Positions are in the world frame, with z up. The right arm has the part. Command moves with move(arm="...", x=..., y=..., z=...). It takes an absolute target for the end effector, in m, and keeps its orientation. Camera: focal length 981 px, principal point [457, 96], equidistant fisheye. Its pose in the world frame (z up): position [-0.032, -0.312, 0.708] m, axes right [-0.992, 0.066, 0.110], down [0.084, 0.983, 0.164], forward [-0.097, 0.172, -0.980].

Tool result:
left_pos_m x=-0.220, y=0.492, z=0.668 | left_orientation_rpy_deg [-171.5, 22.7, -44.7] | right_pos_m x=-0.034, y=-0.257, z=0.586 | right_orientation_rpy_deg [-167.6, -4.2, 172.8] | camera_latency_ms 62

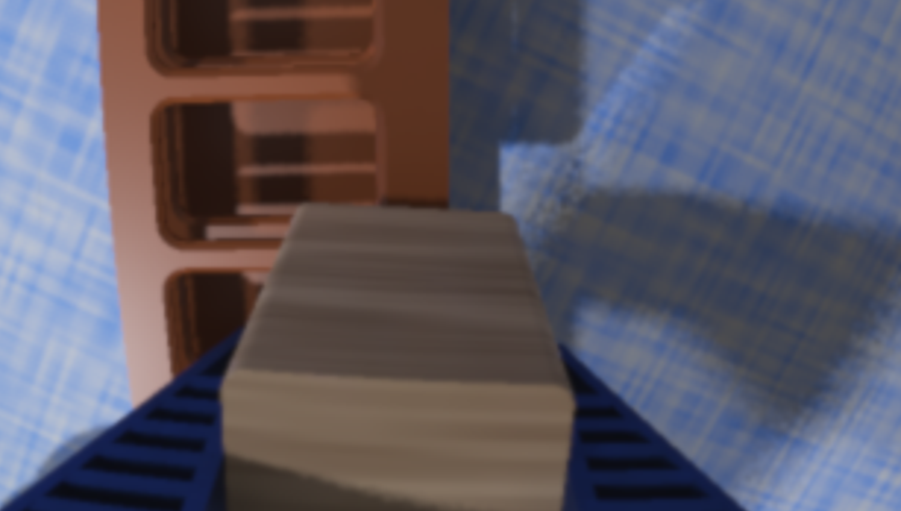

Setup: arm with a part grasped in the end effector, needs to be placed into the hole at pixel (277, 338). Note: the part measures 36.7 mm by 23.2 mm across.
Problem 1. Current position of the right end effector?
x=-0.034, y=-0.257, z=0.586
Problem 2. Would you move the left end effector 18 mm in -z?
move(arm="left", x=-0.220, y=0.492, z=0.650)
